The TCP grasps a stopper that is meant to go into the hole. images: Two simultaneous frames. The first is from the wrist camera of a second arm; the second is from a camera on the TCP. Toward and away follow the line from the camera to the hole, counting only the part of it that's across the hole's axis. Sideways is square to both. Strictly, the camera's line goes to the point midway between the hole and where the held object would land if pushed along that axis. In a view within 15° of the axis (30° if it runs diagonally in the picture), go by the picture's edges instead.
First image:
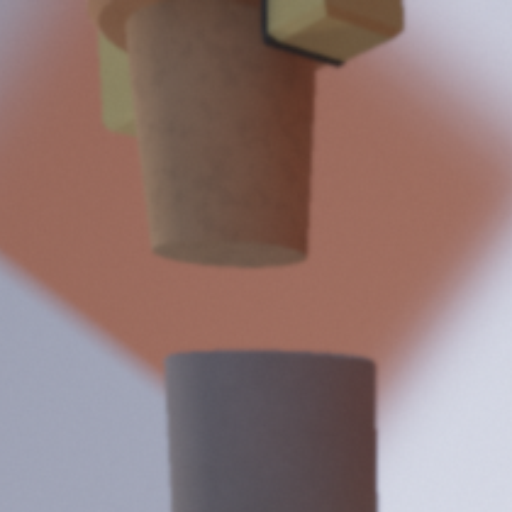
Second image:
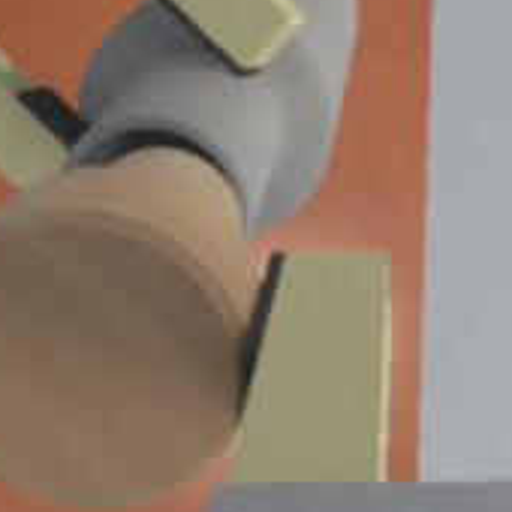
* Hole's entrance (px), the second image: (152, 210)
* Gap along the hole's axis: 11.5 mm
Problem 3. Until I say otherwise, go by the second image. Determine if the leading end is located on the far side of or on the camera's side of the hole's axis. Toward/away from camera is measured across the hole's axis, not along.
Camera's side
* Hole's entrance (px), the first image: (272, 358)
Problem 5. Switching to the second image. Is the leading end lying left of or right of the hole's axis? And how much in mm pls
1.8 mm right
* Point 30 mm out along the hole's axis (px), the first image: (262, 78)
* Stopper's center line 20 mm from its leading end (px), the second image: (124, 294)
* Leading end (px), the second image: (164, 222)
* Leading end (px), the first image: (231, 254)
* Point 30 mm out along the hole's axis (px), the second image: (91, 313)
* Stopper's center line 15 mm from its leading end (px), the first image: (225, 114)
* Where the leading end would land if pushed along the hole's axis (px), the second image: (183, 189)
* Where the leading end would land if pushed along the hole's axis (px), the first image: (235, 359)
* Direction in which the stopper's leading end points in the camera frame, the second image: [0.01, -0.35, 0.94]
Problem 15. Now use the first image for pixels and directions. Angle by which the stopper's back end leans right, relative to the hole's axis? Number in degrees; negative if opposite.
0
